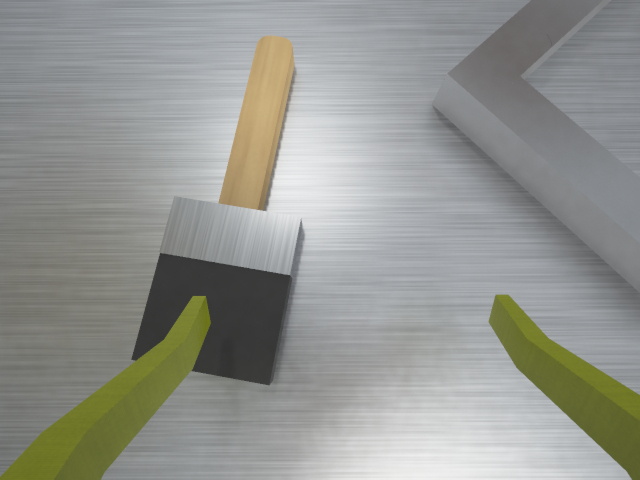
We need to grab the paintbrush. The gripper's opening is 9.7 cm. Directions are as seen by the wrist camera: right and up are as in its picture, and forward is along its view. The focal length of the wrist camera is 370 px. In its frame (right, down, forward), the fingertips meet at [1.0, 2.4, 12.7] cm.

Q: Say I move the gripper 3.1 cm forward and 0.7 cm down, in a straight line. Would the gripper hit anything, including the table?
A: Yes.

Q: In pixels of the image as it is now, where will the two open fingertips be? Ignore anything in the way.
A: [230, 312] and [458, 311]

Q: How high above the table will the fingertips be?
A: 1.0 cm
